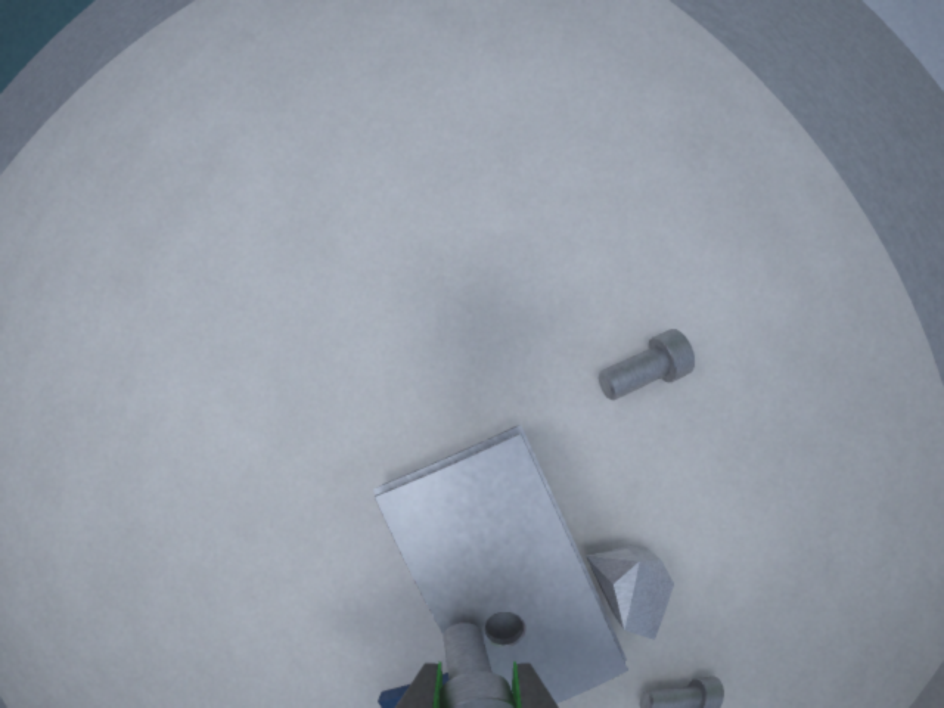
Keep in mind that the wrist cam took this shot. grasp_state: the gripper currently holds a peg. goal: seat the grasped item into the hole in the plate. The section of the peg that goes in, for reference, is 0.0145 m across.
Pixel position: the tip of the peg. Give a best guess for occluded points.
(462, 634)
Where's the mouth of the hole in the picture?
(504, 630)
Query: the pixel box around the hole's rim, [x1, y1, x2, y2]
[484, 613, 523, 645]
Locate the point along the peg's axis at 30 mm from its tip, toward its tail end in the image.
(473, 691)
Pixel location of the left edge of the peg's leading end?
(446, 635)
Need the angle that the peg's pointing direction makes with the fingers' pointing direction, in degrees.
10°
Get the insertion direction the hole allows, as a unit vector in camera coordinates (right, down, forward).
[0.01, 0.19, 0.98]
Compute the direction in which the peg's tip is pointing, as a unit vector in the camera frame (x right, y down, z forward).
[-0.14, -0.06, 0.99]
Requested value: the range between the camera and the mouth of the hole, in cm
17.1 cm
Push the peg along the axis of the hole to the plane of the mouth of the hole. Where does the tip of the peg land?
(462, 630)
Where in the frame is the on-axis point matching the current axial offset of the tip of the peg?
(504, 634)
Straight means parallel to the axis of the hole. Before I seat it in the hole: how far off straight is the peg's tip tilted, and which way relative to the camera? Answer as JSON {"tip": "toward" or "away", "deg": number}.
{"tip": "toward", "deg": 15}
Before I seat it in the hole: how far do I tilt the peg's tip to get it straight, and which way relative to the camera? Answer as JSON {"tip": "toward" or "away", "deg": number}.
{"tip": "away", "deg": 15}
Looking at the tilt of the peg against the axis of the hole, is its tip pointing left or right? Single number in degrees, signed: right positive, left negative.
-9
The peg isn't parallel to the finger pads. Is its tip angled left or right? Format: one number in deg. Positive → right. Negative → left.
-9
